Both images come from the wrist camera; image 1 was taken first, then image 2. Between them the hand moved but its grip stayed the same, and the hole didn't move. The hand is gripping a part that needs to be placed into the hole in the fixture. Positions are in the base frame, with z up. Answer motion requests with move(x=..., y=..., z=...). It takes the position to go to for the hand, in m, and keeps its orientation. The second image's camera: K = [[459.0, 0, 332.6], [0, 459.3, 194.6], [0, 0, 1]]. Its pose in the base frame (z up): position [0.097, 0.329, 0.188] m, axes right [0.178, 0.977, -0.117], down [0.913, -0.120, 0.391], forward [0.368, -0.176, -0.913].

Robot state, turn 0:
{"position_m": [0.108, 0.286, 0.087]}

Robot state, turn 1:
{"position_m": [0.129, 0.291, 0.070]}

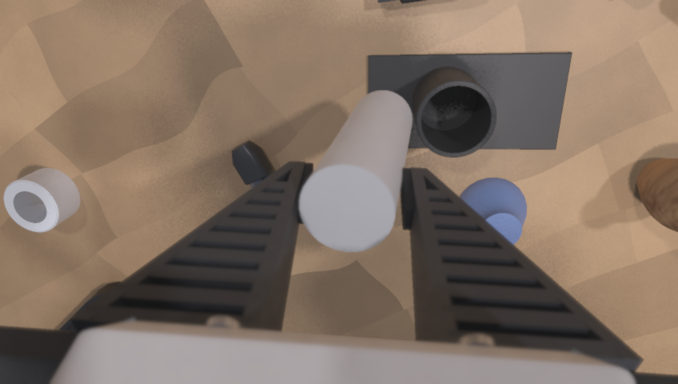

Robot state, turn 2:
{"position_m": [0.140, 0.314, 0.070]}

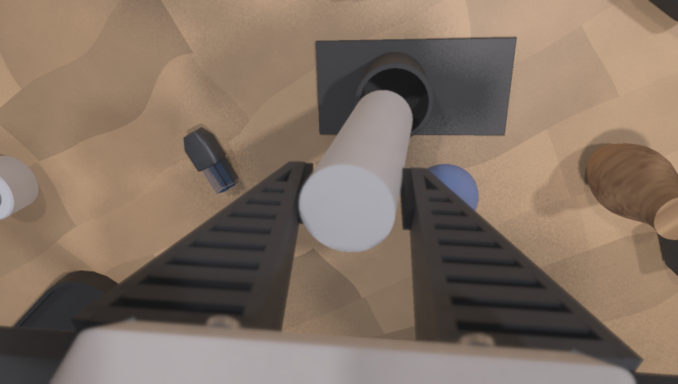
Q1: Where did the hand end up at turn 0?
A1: [0.108, 0.286, 0.087]

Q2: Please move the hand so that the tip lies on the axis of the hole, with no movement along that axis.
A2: move(x=0.137, y=0.319, z=0.070)
